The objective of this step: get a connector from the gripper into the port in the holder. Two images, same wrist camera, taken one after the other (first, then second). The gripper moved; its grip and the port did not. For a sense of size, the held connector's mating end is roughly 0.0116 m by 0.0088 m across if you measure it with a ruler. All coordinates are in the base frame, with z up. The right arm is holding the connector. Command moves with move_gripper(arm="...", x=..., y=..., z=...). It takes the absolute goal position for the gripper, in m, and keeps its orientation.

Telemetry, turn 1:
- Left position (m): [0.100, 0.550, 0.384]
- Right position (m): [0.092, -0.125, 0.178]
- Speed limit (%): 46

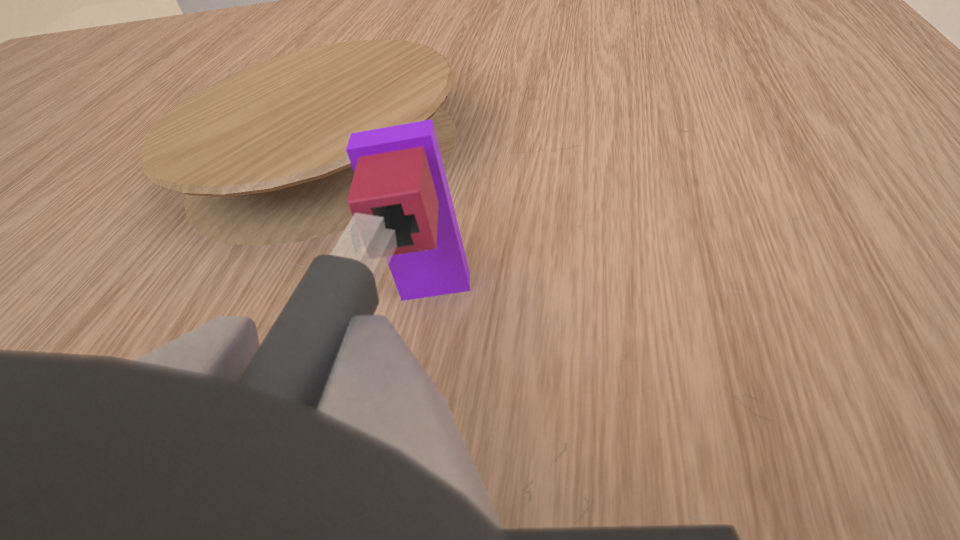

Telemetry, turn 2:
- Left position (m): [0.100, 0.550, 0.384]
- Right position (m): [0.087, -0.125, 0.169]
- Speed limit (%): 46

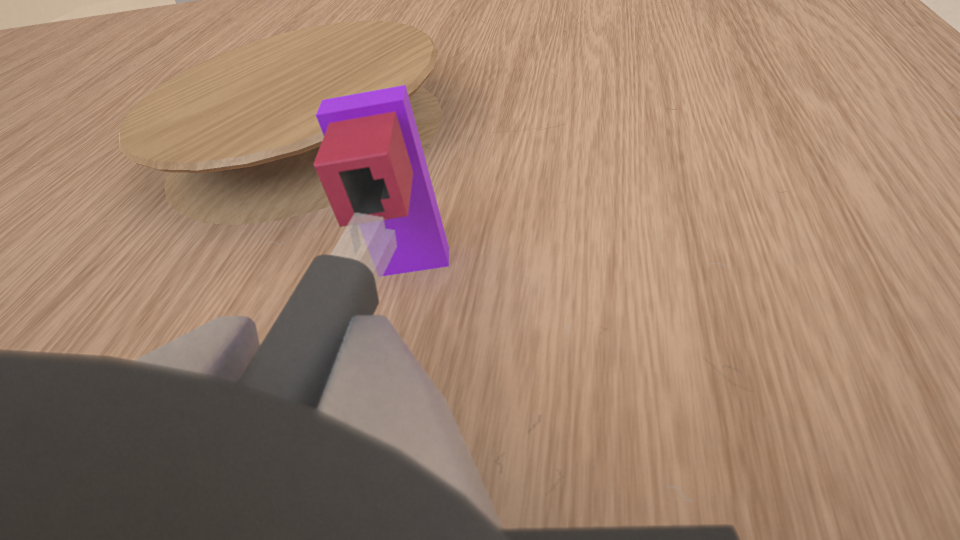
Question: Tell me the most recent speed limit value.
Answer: 46%
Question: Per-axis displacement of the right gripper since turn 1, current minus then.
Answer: [-0.005, 0.000, -0.009]
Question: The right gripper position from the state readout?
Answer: [0.087, -0.125, 0.169]
